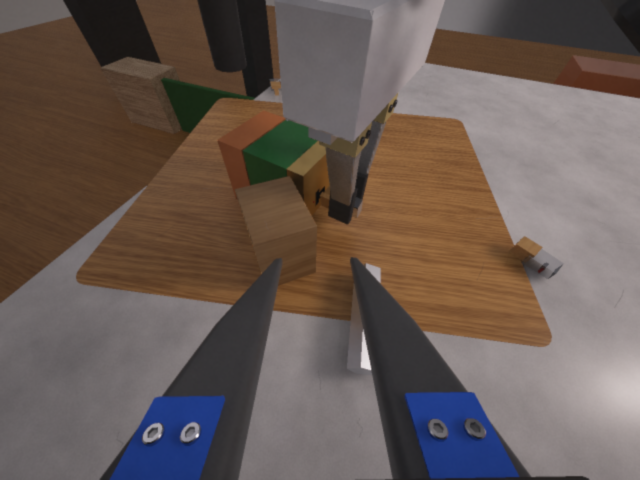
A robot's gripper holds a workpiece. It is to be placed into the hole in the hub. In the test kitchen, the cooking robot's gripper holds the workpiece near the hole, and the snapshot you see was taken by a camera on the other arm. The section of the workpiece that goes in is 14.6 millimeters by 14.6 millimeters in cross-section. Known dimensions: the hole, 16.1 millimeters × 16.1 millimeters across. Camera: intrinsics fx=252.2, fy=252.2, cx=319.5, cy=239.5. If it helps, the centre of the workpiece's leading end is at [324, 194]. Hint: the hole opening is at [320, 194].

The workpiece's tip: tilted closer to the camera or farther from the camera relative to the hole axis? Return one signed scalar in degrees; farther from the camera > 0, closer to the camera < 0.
-1
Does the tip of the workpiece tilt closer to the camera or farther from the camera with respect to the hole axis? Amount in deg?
closer, 1°
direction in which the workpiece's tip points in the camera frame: [-0.87, -0.42, 0.27]
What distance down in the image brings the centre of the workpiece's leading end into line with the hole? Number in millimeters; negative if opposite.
1.4
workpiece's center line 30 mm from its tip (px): [355, 207]
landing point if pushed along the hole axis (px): [319, 192]
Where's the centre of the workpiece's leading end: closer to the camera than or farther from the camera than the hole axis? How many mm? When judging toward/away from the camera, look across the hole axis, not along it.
Unclear from this view: probably between 9.0 mm closer and 2.0 mm farther. A closer look or another angle would help.
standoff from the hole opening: 5.2 mm
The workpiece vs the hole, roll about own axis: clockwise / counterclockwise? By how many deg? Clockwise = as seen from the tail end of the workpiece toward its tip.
Unclear from this view: probably between 6° clockwise and 22° counterclockwise. A closer look or another angle would help.
